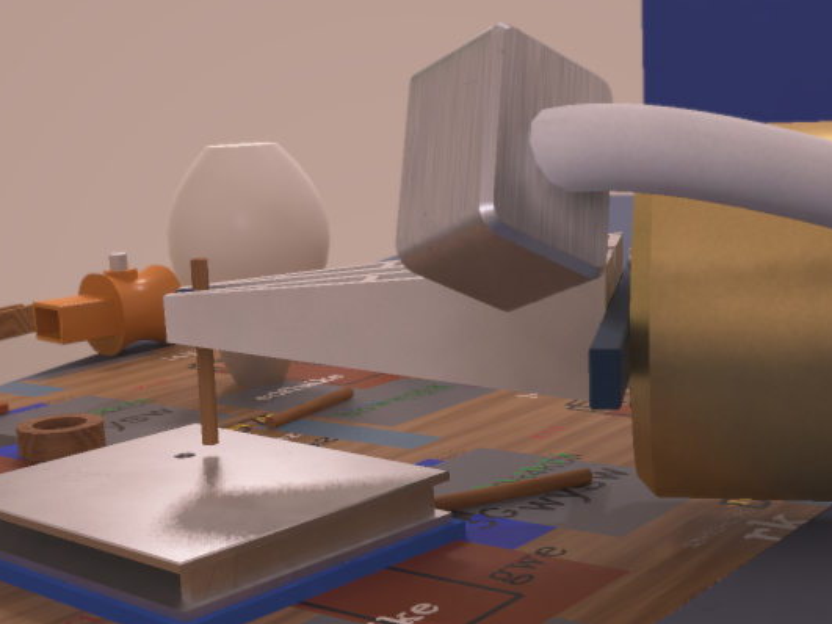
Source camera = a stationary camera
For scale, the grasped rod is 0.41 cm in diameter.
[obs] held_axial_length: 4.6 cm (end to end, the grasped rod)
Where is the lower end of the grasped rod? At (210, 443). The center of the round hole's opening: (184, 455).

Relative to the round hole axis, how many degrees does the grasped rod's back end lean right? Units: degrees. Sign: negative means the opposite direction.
1
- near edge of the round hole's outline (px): (184, 457)
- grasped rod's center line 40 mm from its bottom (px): (200, 283)
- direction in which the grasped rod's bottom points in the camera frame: [0.03, 0.97, 0.25]
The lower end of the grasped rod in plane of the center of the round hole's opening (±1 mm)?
no
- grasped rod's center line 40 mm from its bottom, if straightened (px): (196, 282)
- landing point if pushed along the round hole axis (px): (211, 454)
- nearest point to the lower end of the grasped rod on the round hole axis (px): (183, 444)
